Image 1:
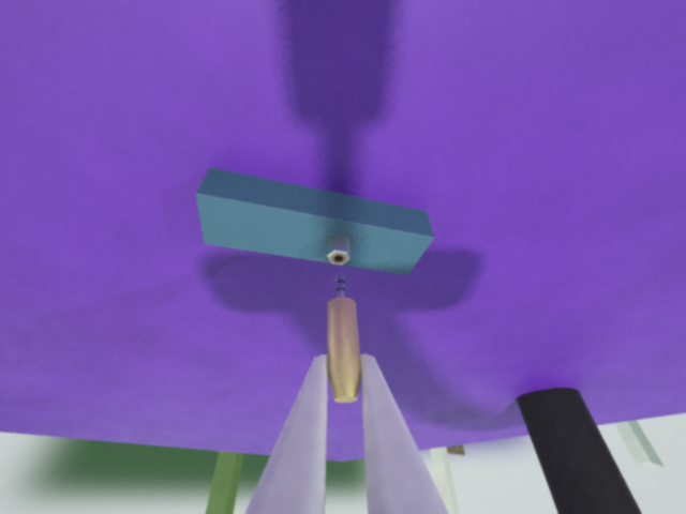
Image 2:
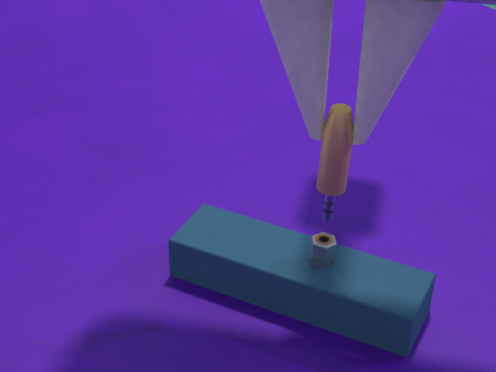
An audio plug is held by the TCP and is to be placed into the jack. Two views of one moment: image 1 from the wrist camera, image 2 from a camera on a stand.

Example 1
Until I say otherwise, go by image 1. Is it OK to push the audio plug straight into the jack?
No. Tilt the audio plug's rear end 2.0° left, pivoting on its tip. Then guide it straight in.
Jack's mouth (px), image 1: [338, 258]
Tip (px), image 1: [339, 273]
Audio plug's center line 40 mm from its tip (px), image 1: [345, 379]
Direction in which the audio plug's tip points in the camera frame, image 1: [-0.05, -0.76, 0.65]
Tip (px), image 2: [327, 220]
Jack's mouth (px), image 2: [324, 239]
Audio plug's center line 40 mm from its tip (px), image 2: [339, 122]
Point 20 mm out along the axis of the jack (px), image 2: [327, 193]
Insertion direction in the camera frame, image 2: [-0.02, 0.83, 0.55]
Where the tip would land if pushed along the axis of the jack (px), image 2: [325, 238]
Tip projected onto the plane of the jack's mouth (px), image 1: [339, 257]
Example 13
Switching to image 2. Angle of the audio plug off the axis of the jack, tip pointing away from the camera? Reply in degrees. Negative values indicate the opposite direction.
+0.3
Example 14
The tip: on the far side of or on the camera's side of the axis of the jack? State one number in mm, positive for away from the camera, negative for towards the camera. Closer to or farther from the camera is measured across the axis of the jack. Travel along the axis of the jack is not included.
0
